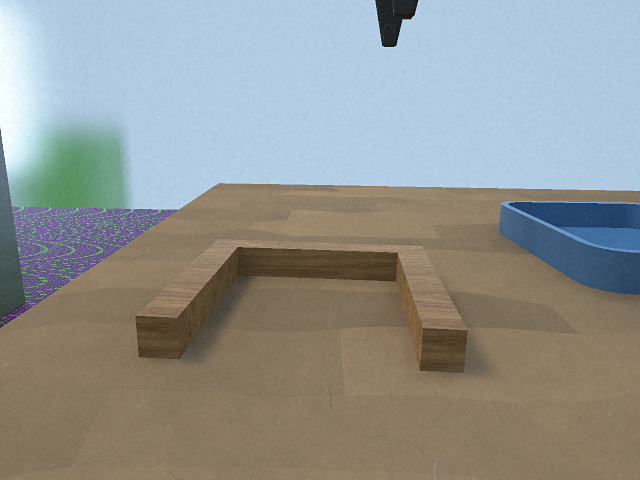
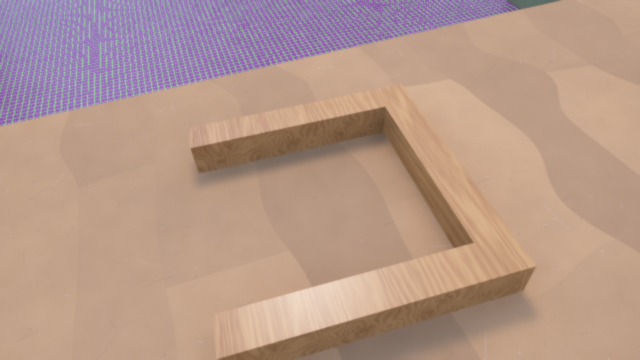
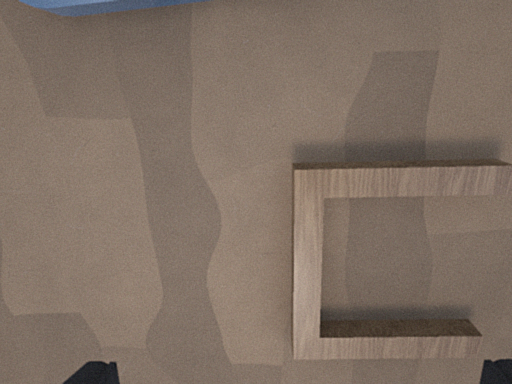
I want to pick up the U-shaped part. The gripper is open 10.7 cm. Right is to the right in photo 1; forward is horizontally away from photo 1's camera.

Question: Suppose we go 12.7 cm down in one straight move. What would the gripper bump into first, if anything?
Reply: Nothing
